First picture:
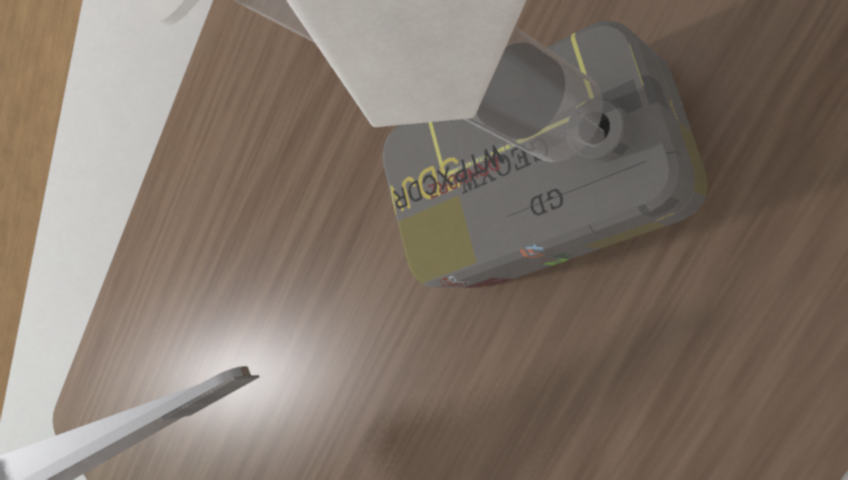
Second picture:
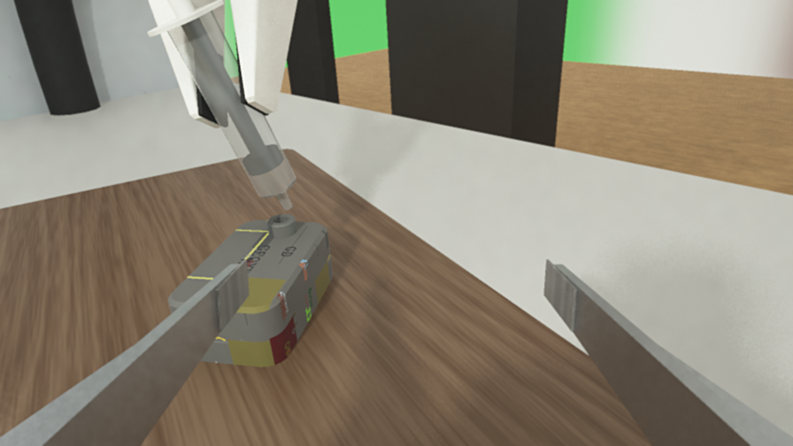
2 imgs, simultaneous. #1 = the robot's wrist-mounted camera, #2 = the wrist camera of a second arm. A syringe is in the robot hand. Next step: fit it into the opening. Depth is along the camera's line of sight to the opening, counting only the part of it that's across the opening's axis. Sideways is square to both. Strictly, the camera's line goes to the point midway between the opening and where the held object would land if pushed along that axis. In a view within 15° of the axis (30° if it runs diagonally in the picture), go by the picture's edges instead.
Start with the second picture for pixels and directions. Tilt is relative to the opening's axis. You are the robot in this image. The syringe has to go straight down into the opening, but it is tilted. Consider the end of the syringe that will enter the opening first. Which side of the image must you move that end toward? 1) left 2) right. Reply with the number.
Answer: 1
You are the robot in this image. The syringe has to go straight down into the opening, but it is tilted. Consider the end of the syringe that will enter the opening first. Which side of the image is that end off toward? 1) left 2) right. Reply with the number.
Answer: 2
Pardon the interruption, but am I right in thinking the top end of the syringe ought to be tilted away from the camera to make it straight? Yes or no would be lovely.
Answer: Yes
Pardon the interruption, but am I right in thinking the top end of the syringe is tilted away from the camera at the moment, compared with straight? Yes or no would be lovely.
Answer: No
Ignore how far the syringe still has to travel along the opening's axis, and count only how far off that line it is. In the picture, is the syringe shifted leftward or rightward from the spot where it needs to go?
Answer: It's shifted rightward.
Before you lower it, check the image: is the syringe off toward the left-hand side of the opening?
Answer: No
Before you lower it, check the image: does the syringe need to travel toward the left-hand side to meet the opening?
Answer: Yes
